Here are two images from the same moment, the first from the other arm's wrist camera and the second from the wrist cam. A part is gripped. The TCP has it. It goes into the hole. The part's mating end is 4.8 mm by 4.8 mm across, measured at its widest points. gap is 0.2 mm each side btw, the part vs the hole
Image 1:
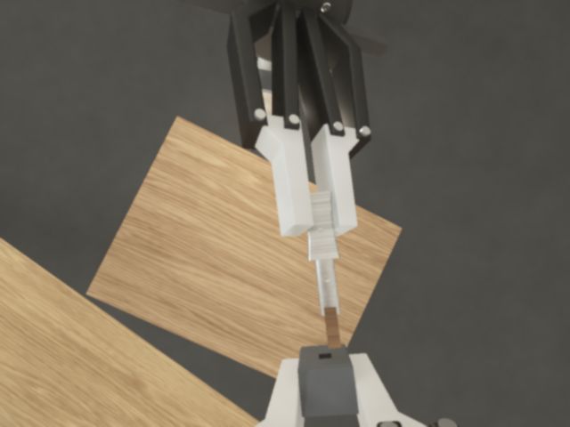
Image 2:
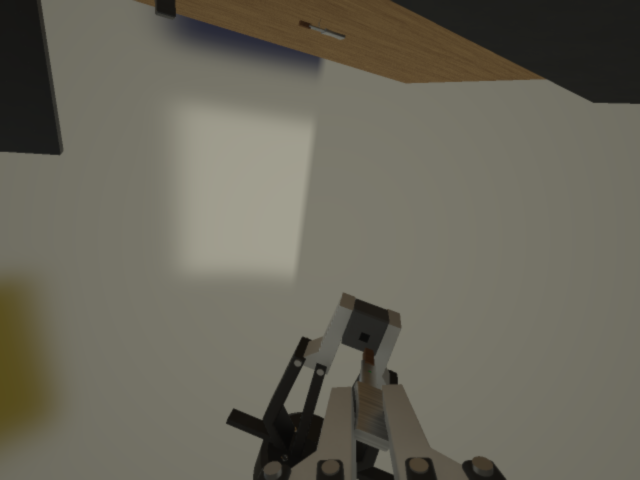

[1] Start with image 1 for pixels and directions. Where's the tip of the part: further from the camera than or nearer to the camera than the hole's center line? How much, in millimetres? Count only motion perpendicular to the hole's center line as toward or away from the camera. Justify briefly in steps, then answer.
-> Image 1: tip at [334, 346], hole at [325, 356]
Image 2: tip at [367, 352], hole at [364, 337]
Let g be the gap along the axis, d the offset away from image 1's camera, and s the offset to the right in image 1
s ≈ 4.1 mm
In image 1 it looks 3.1 mm out along the axis: 0.94 g + 0.34 d - 0.01 s = 3.1
In image 2 it looks 7.7 mm out along the axis: 0.48 g - 0.83 d + 0.29 s = 7.7
Solving: g = 5.1 mm, d = -4.9 mm
Answer: Nearer, 4.9 mm
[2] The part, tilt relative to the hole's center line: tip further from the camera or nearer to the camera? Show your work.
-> If it were straight, the part would be seen about 71° from end-on
It's seen about 75° from end-on
Its tail end leans 75 - 71 = 4° further from the camera, so its tip points nearer to the camera
Answer: Nearer
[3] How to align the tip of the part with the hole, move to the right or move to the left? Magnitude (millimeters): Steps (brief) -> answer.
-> Tip at [334, 346], hole at [325, 356]
Gap along the axis ≈ 5.1 mm
Pushed straight in, it lands at [336, 360]
Its miss has a component of 10.3 px to the right
Scale that way ≈ 2.53 px/mm
Offset = 10.3 / 2.53 = 4.1 mm
Answer: Left, 4.1 mm
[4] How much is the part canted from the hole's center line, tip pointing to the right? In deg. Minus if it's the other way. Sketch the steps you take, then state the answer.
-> Tip at [334, 346]
50 mm back along its center line: [319, 221]
If it were straight, that would be at [319, 219]
The difference has a component of 0.1 px to the left
At about 2.38 px/mm, that's 0.1 / 2.38 = 0.0 mm
Its tail end leans asin(0.0 / 50) = 0° that way
Answer: 0
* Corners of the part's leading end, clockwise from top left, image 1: [327, 345], [340, 344], [341, 347], [328, 348]
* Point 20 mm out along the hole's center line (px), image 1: [319, 305]
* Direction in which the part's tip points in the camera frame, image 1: [0.09, 0.97, -0.22]
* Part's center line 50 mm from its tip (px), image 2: [370, 415]
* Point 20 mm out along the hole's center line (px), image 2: [363, 357]
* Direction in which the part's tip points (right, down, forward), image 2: [0.13, -0.12, 0.98]
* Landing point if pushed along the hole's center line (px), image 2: [367, 347]
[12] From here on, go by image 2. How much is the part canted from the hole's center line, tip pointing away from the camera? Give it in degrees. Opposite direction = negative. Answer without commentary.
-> 4
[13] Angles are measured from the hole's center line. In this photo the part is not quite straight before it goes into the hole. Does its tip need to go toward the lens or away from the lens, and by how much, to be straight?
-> Toward the lens, 4°
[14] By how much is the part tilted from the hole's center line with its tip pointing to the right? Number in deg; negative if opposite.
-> -1
